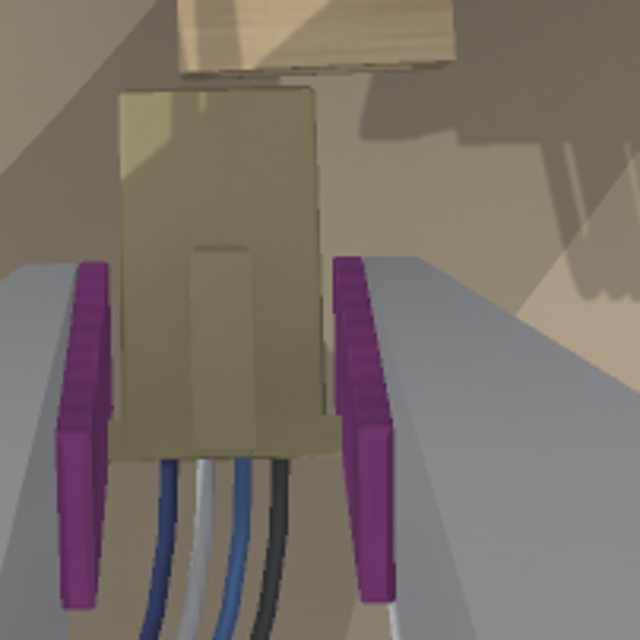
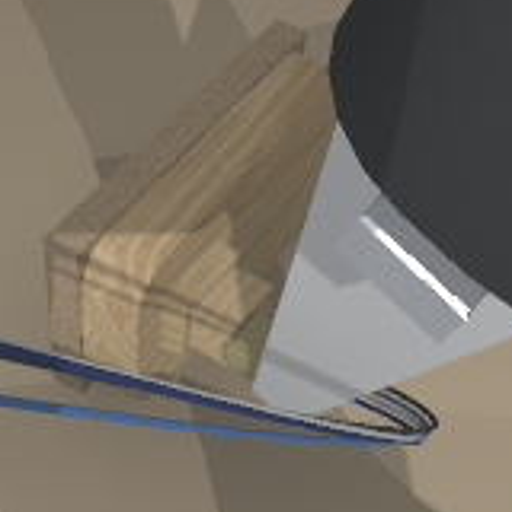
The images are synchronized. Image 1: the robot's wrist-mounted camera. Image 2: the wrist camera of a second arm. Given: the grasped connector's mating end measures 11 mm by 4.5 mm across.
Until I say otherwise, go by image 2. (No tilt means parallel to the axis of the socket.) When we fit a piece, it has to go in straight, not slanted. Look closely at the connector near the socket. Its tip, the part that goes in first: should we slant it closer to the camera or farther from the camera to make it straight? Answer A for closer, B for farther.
A

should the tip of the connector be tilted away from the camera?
no

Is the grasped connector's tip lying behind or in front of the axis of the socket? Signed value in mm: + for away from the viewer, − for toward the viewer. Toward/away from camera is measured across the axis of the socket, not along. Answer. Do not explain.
-5

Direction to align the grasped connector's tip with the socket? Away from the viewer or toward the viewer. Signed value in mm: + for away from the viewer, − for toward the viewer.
5

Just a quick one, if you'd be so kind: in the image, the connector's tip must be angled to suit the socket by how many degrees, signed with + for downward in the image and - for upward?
-4°

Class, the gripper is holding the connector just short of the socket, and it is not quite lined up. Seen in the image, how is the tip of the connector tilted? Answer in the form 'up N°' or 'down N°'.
down 4°
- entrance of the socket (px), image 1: (314, 70)
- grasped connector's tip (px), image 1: (217, 93)
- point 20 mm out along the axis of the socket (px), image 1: (332, 428)
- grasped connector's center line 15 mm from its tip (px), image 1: (223, 364)
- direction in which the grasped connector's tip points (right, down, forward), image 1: [-0.02, -0.95, 0.32]
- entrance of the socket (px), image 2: (250, 325)
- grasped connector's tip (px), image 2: (240, 339)
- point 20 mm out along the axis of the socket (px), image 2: (339, 371)
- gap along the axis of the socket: 1 mm
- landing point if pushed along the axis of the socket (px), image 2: (235, 336)
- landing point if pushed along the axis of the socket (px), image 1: (216, 73)

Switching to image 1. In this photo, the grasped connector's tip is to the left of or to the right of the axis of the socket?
left

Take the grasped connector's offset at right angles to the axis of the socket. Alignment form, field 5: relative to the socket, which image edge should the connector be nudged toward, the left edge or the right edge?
Right edge

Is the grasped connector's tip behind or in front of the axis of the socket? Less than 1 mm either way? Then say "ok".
in front
